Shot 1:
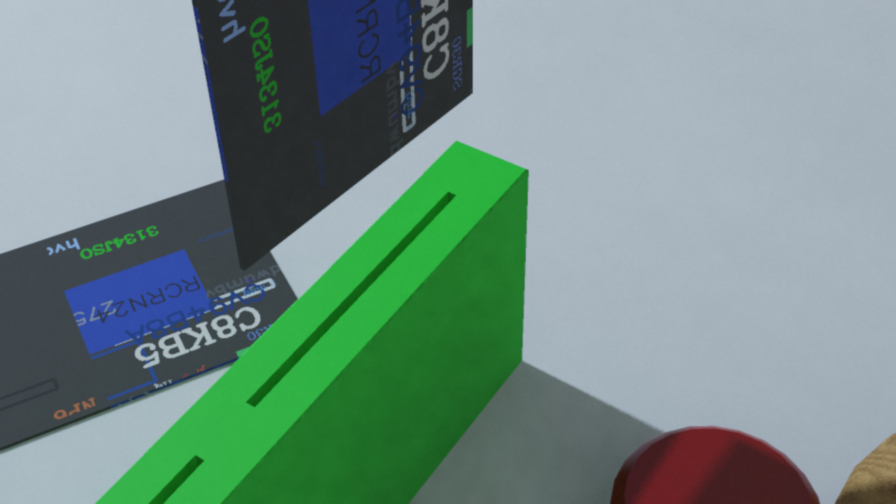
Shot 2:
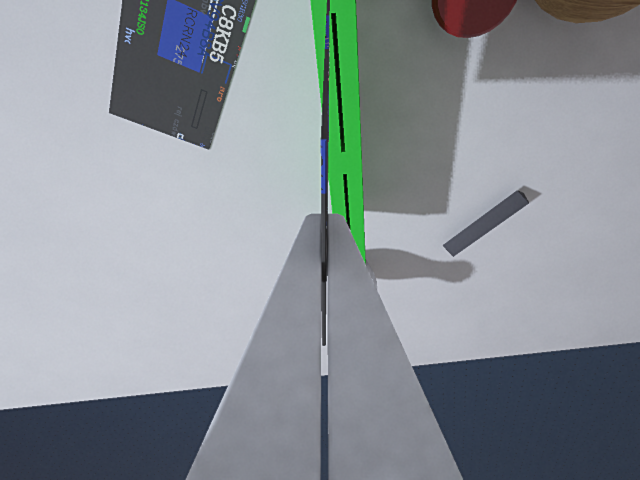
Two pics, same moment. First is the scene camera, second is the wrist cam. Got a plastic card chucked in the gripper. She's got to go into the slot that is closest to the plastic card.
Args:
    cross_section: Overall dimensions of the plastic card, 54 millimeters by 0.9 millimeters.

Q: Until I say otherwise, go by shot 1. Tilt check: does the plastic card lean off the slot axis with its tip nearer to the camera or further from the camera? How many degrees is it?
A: nearer, 2 degrees

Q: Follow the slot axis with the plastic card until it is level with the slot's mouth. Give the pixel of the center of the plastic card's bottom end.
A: [372, 250]

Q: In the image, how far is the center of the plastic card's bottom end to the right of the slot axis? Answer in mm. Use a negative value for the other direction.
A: 2.7

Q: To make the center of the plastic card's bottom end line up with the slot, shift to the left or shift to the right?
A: left

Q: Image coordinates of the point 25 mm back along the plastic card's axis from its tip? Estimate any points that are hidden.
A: [354, 41]

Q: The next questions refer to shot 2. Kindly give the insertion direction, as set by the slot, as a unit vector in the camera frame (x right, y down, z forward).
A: [0.00, -0.68, 0.73]

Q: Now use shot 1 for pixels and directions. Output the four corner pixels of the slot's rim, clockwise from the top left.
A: [446, 193], [454, 197], [257, 404], [248, 399]

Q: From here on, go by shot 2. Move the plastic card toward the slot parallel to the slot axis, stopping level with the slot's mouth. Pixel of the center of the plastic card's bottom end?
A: [327, 68]

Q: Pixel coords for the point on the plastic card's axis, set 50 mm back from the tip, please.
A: [326, 165]

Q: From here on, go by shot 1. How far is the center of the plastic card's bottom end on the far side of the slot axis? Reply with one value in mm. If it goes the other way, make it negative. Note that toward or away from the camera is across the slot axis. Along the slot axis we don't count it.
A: 8.9

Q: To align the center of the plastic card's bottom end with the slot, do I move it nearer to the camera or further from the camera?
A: nearer

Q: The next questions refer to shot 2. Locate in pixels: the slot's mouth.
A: [338, 90]

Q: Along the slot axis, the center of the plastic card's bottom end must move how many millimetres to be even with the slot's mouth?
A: 16.7 mm

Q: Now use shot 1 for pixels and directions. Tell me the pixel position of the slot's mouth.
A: [359, 290]

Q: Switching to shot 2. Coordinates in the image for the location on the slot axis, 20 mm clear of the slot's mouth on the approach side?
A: [340, 114]

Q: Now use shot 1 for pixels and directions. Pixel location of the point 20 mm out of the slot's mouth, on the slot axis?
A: [350, 199]

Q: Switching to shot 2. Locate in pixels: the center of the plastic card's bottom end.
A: [327, 87]

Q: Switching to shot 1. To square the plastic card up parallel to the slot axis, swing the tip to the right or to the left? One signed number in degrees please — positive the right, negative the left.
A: 0

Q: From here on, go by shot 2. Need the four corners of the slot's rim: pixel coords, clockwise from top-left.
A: [330, 15], [336, 14], [345, 150], [341, 151]

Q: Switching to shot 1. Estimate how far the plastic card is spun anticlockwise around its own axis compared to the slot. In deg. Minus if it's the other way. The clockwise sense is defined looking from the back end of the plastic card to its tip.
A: -5

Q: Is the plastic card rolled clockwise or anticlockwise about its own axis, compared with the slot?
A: clockwise

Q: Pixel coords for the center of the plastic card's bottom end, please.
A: [365, 175]

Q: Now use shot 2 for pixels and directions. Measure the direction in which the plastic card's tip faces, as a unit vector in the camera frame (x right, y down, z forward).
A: [0.02, -0.67, 0.75]

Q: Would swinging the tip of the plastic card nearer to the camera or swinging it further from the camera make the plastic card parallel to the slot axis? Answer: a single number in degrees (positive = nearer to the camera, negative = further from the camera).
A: 1
